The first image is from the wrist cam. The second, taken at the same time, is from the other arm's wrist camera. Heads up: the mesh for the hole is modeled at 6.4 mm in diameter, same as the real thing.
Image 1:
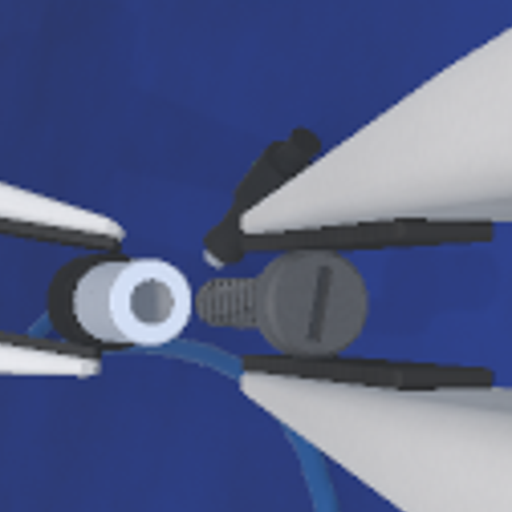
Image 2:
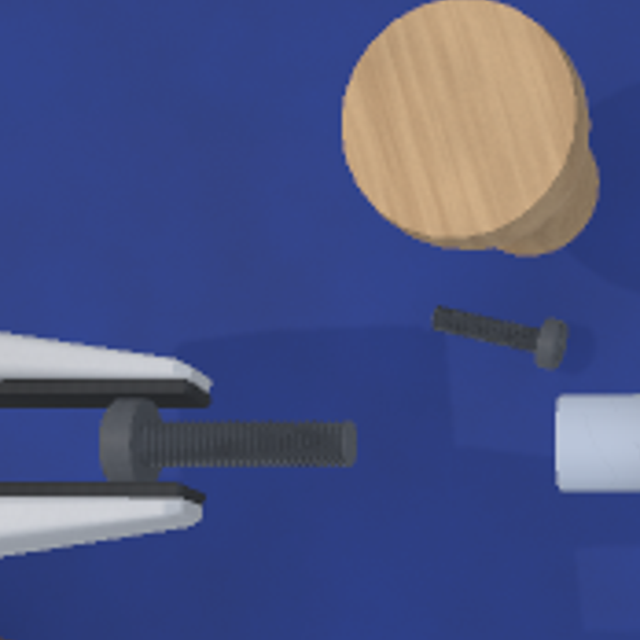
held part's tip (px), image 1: (217, 302)
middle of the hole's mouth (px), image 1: (152, 302)
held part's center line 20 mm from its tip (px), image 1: (281, 303)
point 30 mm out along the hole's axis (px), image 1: (229, 302)
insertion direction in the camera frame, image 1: [-0.26, 0.00, 0.97]
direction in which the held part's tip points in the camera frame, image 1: [-0.26, -0.01, 0.96]
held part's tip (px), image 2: (352, 443)
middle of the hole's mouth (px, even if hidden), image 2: (559, 443)
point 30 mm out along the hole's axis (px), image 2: (319, 443)
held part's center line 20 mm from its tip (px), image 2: (195, 444)
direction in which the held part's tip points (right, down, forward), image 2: [1.00, 0.00, -0.08]
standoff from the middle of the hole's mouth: 25.9 mm
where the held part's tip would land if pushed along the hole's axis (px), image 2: (559, 443)
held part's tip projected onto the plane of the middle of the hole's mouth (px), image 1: (152, 302)
